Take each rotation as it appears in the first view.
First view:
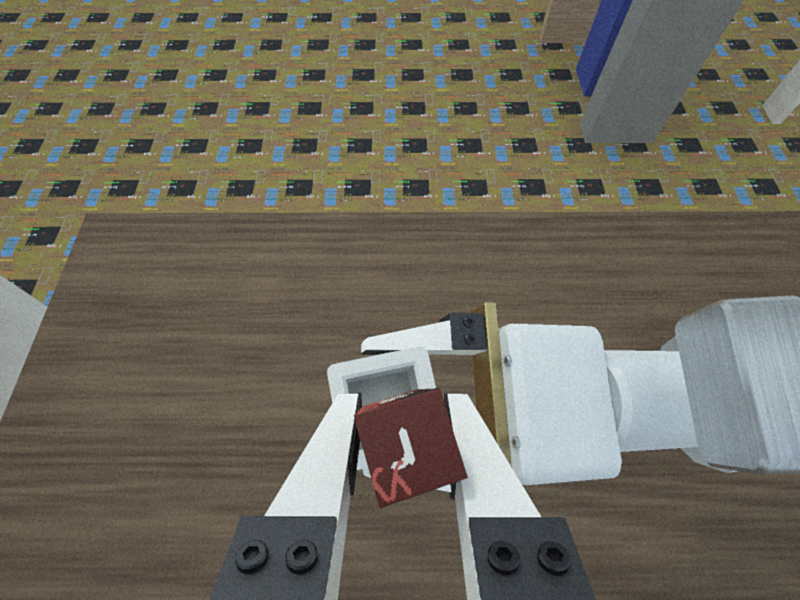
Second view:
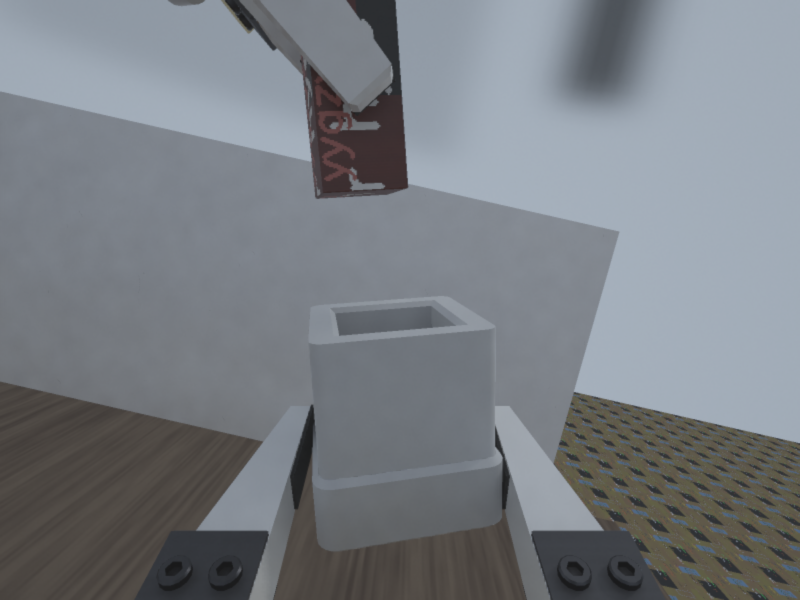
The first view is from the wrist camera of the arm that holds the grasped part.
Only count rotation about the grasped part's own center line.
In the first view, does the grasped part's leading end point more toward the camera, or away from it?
Away
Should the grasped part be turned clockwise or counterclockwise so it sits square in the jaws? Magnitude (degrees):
17° clockwise
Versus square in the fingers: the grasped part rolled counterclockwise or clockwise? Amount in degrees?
17° counterclockwise
